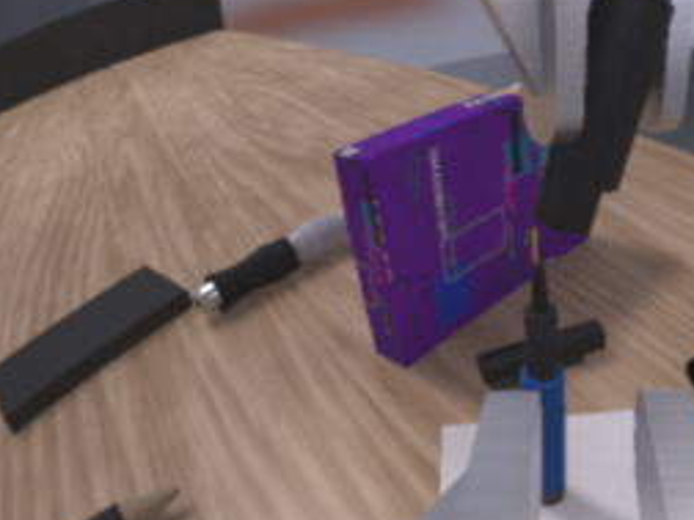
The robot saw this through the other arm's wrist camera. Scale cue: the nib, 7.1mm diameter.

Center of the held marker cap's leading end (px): (561, 223)
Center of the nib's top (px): (538, 263)
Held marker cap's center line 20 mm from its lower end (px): (592, 113)
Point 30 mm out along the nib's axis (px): (532, 102)
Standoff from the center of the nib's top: 8.1 mm
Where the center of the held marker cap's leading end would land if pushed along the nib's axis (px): (561, 263)
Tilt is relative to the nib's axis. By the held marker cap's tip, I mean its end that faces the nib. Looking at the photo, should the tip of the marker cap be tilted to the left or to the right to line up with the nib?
To the right.
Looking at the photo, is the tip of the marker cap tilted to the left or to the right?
To the left.
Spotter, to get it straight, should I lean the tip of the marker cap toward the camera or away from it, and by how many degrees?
Away from the camera, 8°
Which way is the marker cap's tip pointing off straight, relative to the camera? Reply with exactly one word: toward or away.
toward
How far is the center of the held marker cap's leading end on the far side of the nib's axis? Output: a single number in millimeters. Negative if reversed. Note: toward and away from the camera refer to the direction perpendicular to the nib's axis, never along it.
-0.2
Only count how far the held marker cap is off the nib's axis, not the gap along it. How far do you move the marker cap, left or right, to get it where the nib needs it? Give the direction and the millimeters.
4.2 mm left
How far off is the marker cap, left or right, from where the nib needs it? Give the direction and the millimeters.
4.2 mm right
